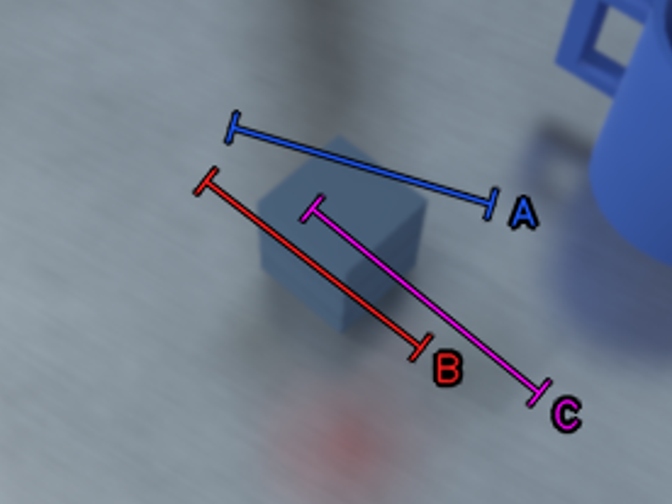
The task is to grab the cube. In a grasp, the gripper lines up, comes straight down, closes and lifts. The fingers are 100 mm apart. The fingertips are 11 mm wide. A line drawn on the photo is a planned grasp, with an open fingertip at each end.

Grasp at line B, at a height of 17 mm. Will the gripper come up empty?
No.
